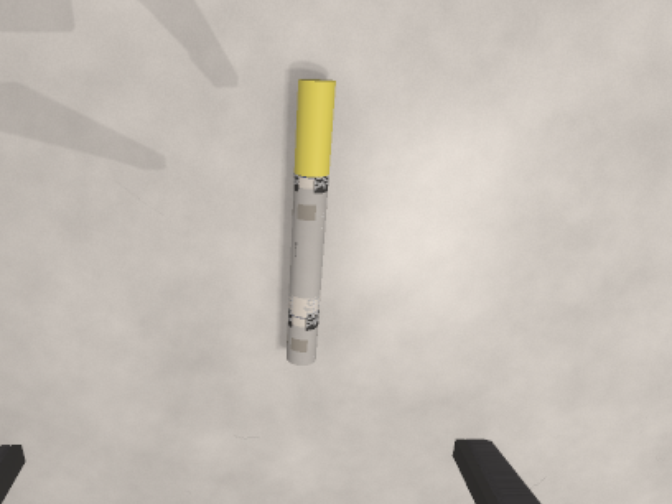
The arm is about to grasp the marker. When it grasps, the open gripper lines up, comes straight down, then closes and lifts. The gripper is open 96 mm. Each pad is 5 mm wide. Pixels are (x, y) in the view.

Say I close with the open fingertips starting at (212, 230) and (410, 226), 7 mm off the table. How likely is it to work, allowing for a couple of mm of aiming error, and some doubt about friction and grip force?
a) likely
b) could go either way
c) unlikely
a
